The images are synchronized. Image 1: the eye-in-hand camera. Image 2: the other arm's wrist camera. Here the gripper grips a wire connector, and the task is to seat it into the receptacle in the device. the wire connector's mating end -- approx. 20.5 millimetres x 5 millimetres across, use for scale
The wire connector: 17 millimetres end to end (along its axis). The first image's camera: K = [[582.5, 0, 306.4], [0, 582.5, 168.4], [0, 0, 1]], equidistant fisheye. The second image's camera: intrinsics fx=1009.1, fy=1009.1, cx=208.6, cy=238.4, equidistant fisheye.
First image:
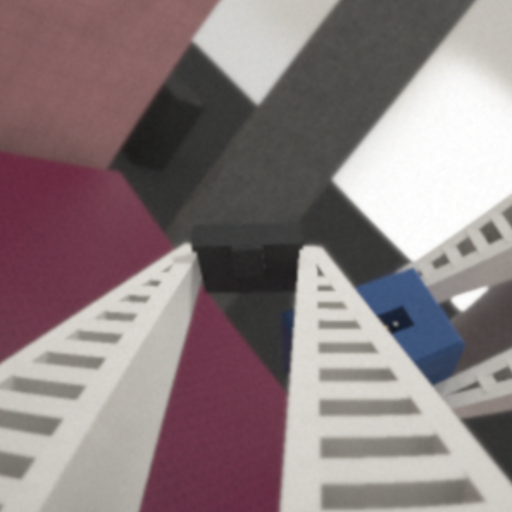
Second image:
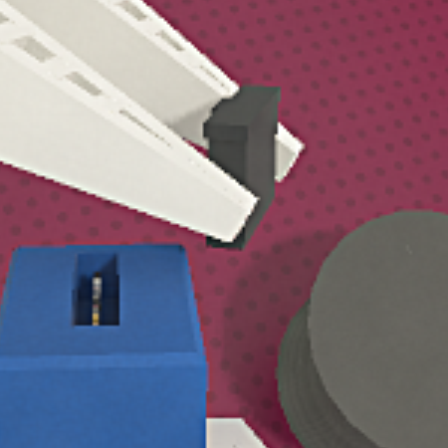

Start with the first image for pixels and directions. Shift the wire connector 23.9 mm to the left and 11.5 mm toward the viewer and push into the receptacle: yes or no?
No. That move goes the wrong way. Roll the wire connector 20° anticlockwise, as seen from its back end. Move the wire connector 23.9 mm to the right and 11.5 mm toward the viewer. Then push it straight in.

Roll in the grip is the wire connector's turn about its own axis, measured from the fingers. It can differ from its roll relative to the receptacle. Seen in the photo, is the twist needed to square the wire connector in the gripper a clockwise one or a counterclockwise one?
It's a clockwise twist.
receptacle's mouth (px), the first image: x=364, y=332
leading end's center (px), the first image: x=252, y=284
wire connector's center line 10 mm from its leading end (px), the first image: x=249, y=255
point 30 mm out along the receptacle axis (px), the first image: x=378, y=239
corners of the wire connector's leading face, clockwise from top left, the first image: x=206, y=275, x=299, y=273, x=300, y=292, x=205, y=294
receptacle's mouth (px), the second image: x=95, y=286
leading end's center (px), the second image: x=242, y=222
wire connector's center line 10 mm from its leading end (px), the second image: x=244, y=151
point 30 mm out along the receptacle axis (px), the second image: x=89, y=37
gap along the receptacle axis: 1.1 mm
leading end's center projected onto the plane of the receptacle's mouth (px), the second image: x=242, y=229
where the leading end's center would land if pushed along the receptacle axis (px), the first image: x=253, y=287
